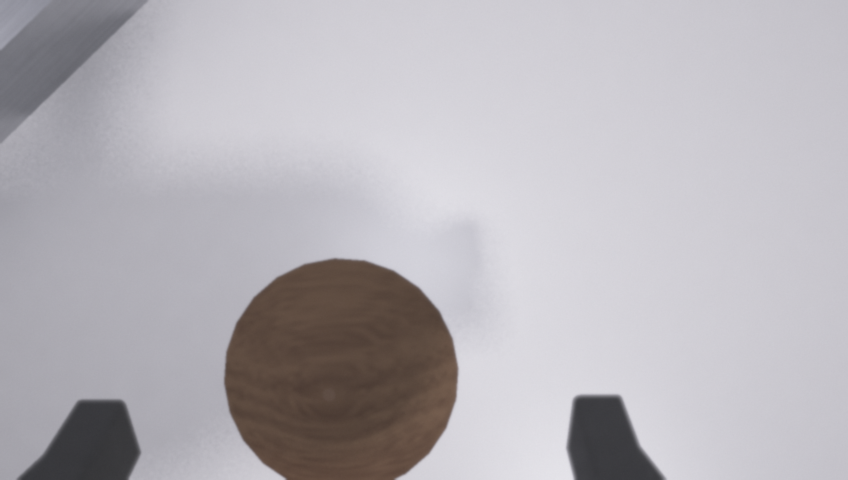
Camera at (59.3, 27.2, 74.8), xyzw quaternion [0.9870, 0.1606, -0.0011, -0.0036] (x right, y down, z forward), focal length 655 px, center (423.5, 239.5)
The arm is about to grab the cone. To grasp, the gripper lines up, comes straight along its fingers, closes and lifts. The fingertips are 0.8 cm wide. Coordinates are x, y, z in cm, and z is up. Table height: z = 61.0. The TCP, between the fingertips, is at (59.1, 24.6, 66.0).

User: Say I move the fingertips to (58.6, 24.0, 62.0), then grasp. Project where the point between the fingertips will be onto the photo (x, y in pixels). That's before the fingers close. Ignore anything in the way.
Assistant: (339, 390)

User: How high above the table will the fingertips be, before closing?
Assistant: 1.0 cm

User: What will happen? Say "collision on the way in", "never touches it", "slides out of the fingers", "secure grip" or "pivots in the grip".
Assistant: slides out of the fingers

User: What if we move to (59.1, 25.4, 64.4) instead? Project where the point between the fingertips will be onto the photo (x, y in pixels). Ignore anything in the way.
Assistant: (378, 349)

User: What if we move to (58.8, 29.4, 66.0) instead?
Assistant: (437, 79)

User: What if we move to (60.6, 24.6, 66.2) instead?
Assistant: (459, 465)
